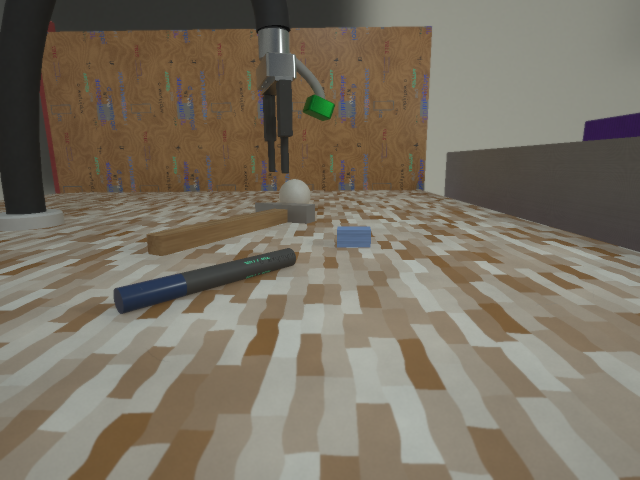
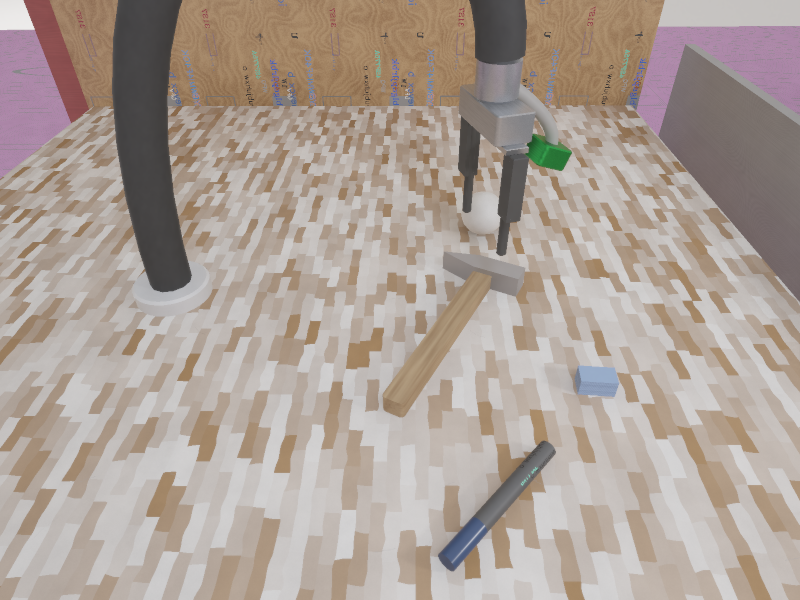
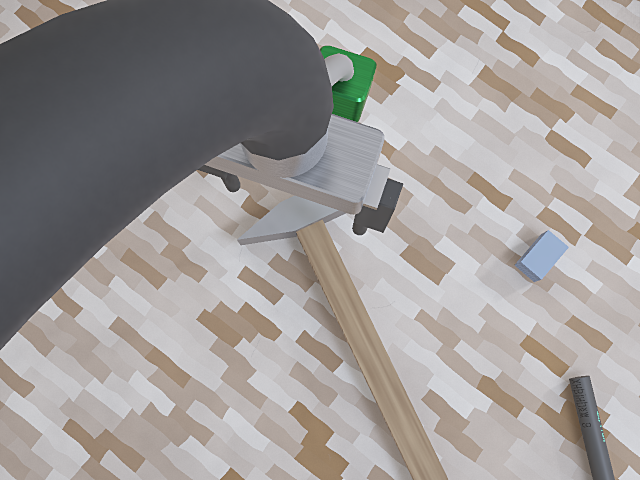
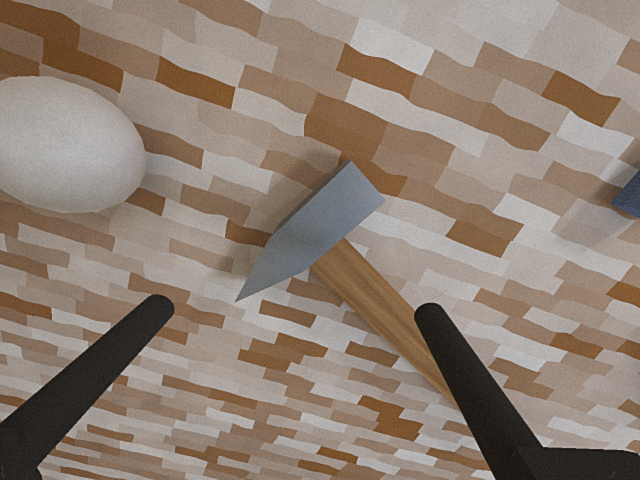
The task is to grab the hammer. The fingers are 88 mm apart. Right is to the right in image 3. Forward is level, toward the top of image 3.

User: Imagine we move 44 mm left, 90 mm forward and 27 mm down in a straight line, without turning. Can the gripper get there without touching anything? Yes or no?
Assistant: No
